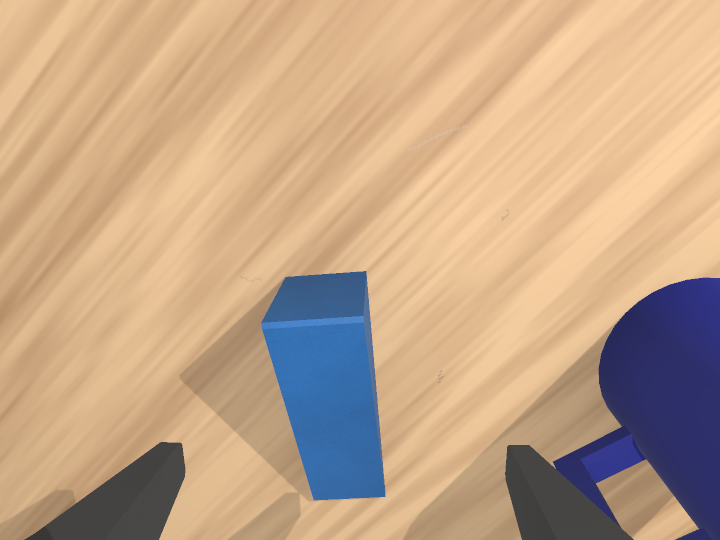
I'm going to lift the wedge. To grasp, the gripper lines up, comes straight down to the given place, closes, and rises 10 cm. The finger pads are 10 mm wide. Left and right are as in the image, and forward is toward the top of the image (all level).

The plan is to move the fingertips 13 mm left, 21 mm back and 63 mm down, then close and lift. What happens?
It's held firmly, and lifts cleanly.

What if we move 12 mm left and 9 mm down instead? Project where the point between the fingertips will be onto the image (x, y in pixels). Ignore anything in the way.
[301, 437]

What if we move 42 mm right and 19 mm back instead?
[507, 523]
